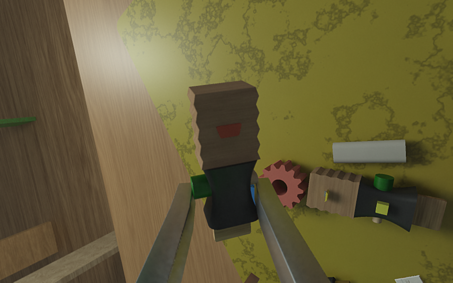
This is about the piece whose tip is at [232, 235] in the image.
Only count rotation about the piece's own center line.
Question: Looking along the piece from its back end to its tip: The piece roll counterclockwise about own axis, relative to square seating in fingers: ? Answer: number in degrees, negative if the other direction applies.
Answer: 13
